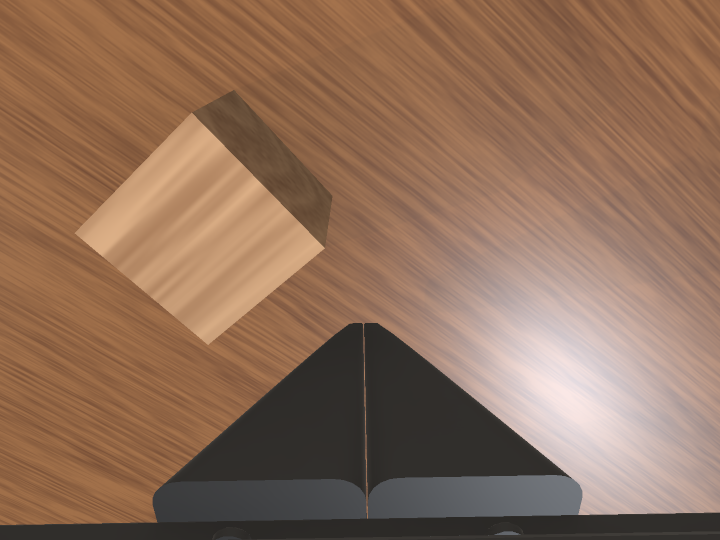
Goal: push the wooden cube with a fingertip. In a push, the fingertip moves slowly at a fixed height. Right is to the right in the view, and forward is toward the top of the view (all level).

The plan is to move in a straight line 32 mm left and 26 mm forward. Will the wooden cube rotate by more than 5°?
Yes.
